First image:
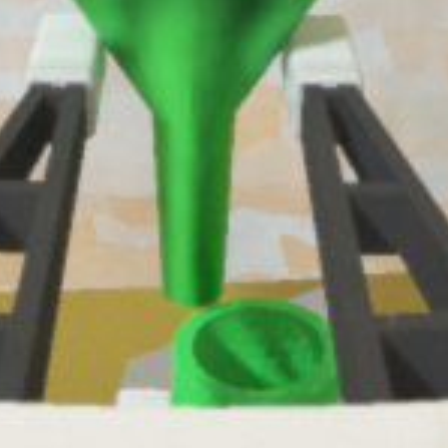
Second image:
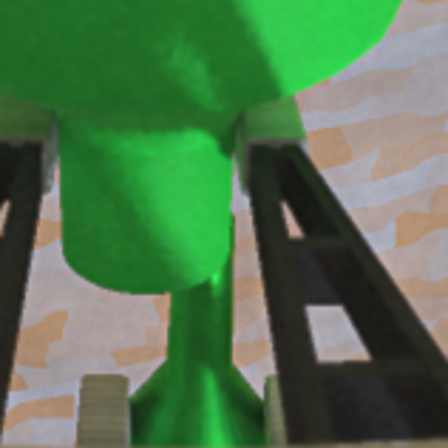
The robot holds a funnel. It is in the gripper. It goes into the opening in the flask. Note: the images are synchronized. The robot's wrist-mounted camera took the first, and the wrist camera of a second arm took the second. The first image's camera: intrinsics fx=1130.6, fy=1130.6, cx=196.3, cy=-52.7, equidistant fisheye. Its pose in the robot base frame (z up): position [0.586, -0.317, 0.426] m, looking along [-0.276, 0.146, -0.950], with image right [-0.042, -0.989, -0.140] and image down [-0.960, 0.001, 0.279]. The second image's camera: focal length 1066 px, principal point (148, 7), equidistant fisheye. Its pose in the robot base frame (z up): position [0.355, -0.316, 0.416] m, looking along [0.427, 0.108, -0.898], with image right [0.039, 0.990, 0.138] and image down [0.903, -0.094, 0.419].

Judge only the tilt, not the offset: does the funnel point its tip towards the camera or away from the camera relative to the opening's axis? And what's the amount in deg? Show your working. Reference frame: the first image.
Tip at (192, 289)
50 mm back along its center line: (194, 33)
If it were straight, that would be at (194, 33)
The difference has a component of 0.0 px towards the camera
At about 2.58 px/mm, that's 0.0 / 2.58 = 0.0 mm
Its rear end leans asin(0.0 / 50) = 0° that way
=> 0°
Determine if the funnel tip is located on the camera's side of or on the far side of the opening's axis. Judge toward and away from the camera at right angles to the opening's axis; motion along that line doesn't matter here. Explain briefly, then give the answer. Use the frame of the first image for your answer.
The first image: tip at (192, 289), opening at (258, 346)
The second image: tip at (205, 217), opening at (145, 246)
Let g be the gap along the axis, d the offset away from the first image's camera, and s the offset to the right in the first image
s ≈ -11.5 mm
In the first image it looks 9.7 mm out along the axis: 0.77 g + 0.64 d + 0.02 s = 9.7
In the second image it looks -5.4 mm out along the axis: 0.82 g - 0.57 d + 0.02 s = -5.4
Solving: g = 2.4 mm, d = 12.6 mm
=> far side
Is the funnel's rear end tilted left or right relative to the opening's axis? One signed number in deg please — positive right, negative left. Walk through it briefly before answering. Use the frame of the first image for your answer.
Tip at (192, 289)
50 mm back along its center line: (194, 33)
If it were straight, that would be at (194, 33)
The difference has a component of 0.0 px right
At about 6.35 px/mm, that's 0.0 / 6.35 = 0.0 mm
Its rear end leans asin(0.0 / 50) = 0° that way
=> 0
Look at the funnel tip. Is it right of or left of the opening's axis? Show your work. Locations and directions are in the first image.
Tip at (192, 289), opening at (258, 346)
Gap along the axis ≈ 2.5 mm
Pushed straight in, it lands at (192, 300)
Its miss has a component of 66.3 px left
Scale that way ≈ 5.76 px/mm
Offset = 66.3 / 5.76 = 11.5 mm
=> left
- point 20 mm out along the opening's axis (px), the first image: (262, 251)
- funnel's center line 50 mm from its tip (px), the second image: (196, 413)
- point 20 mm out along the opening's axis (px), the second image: (144, 334)
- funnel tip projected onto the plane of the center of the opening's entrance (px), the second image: (205, 206)
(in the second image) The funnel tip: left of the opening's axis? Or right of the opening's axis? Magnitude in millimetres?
right, 10.6 mm
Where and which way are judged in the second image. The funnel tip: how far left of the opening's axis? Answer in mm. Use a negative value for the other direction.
-10.6
